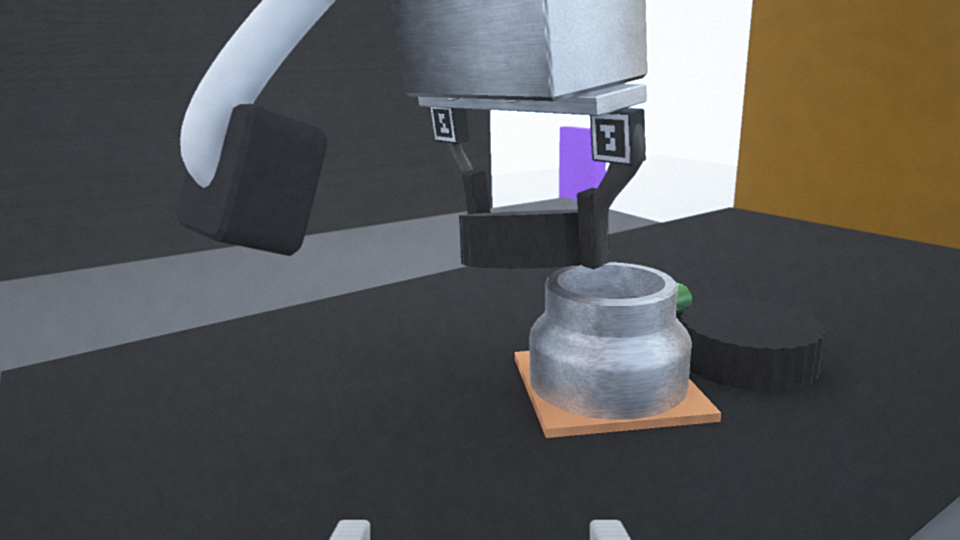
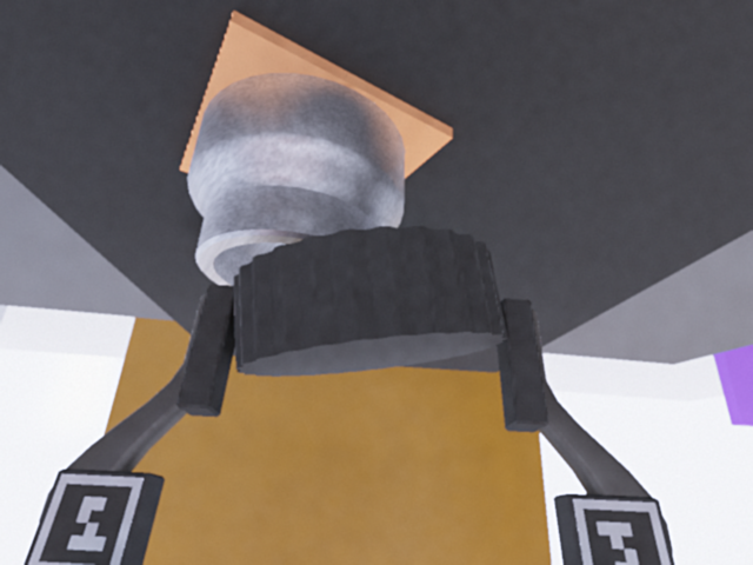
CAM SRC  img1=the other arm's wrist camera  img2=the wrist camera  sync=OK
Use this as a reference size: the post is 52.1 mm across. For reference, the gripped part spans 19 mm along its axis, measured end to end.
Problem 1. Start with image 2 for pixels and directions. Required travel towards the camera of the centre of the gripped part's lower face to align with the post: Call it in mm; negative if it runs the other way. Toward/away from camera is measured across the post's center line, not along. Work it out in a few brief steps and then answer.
Image 2: leading end at (364, 277), post at (289, 277)
Image 1: leading end at (534, 260), post at (610, 280)
Let g be the gap along the axis, d the offset away from image 2's camera, and s the offset to the right in image 2
s ≈ 19.3 mm
In image 2 it looks -2.3 mm out along the axis: 0.92 g + 0.38 d - 0.03 s = -2.3
In image 1 it looks -30.6 mm across the axis (right is positive): 0.74 d - 0.67 s = -30.6
Solving: g = 8.0 mm, d = -23.9 mm
Answer: -23.9

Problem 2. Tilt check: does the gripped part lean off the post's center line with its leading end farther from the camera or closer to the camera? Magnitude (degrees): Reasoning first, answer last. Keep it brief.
Leading end at (364, 277)
10 mm back along its center line: (368, 318)
If it were straight, that would be at (361, 317)
The difference has a component of 1.3 px farther from the camera
At about 1.42 px/mm, that's 1.3 / 1.42 = 0.9 mm
Its rear end leans asin(0.9 / 10) = 5° that way, so its leading end points closer to the camera
Answer: 5 deg closer

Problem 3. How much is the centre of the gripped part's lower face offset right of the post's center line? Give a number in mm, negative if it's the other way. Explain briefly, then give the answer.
Leading end at (364, 277), post at (289, 277)
Gap along the axis ≈ 8.0 mm
Pushed straight on, it lands at (365, 247)
Its miss has a component of 72.2 px right
Scale that way ≈ 3.74 px/mm
Offset = 72.2 / 3.74 = 19.3 mm
Answer: 19.3
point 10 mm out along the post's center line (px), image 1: (611, 256)
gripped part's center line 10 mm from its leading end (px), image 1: (533, 235)
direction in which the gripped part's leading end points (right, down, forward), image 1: [0.04, 0.99, 0.11]
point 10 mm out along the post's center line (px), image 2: (285, 309)
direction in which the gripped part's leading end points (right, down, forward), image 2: [-0.12, -0.95, 0.28]
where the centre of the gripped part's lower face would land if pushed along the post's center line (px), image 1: (534, 279)
